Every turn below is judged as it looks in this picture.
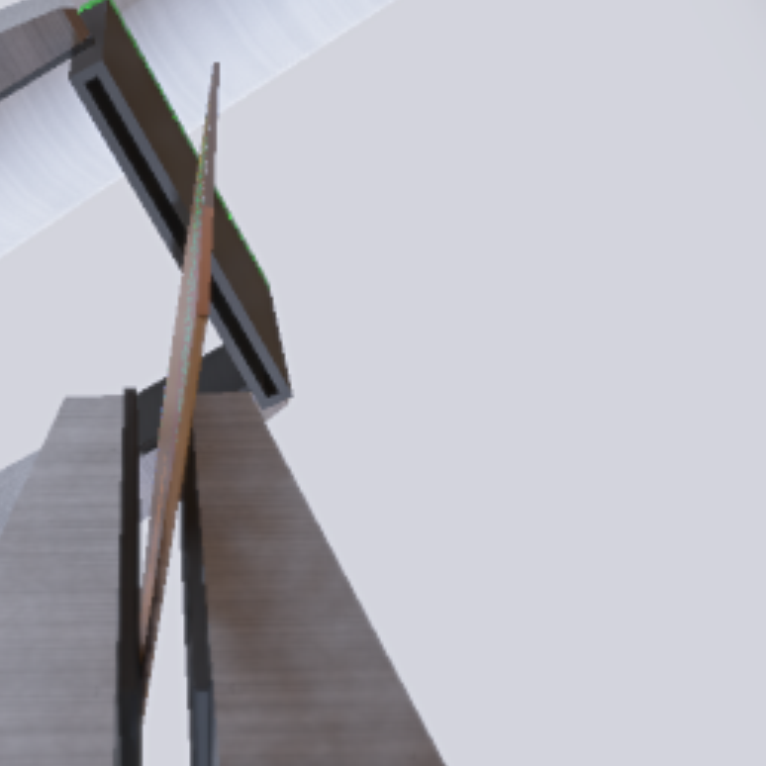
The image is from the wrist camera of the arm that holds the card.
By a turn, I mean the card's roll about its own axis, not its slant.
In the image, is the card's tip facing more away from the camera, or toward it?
away
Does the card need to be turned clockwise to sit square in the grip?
no
